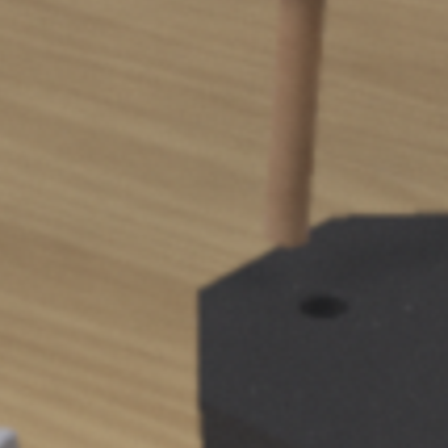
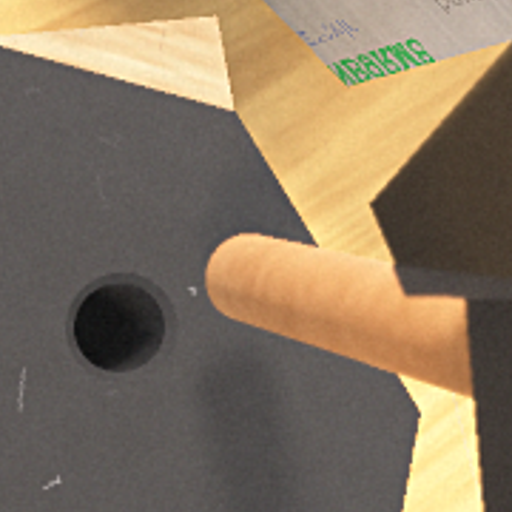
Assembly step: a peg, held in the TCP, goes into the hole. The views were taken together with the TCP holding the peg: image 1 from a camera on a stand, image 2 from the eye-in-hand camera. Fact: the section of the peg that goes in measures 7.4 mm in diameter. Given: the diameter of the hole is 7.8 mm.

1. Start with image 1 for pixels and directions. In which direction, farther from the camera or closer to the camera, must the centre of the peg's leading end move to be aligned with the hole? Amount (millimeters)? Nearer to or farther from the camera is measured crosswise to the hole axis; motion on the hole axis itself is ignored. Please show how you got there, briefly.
Image 1: tip at (285, 236), hole at (324, 303)
Image 2: tip at (247, 277), hole at (122, 327)
Let g be the gap along the axis, d the offset away from image 1's camera, and s the offset to the right in image 1
s ≈ -5.9 mm
In image 1 it looks 11.1 mm out along the axis: 0.86 g + 0.51 d = 11.1
In image 2 it looks 10.0 mm out along the axis: 0.24 g + 0.95 d - 0.17 s = 10.0
Solving: g = 8.6 mm, d = 7.3 mm
Answer: 7.3 mm closer
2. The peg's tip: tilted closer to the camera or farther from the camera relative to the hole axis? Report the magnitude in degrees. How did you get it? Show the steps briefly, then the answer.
Tip at (285, 236)
30 mm back along its center line: (298, 64)
If it were straight, that would be at (277, 70)
The difference has a component of 7.6 px farther from the camera
At about 2.86 px/mm, that's 7.6 / 2.86 = 2.7 mm
Its rear end leans asin(2.7 / 30) = 5° that way, so its tip points closer to the camera
Answer: 5° closer
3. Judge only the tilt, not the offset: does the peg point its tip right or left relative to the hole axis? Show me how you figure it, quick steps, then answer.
Tip at (285, 236)
30 mm back along its center line: (298, 64)
If it were straight, that would be at (277, 70)
The difference has a component of 20.6 px right
At about 6.28 px/mm, that's 20.6 / 6.28 = 3.3 mm
Its rear end leans asin(3.3 / 30) = 6° that way, so its tip points left
Answer: left
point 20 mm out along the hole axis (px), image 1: (320, 196)
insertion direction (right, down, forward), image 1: [-0.02, 0.77, 0.64]
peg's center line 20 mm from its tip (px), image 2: (351, 305)
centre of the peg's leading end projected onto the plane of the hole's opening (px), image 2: (216, 279)
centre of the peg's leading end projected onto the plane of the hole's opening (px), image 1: (288, 282)
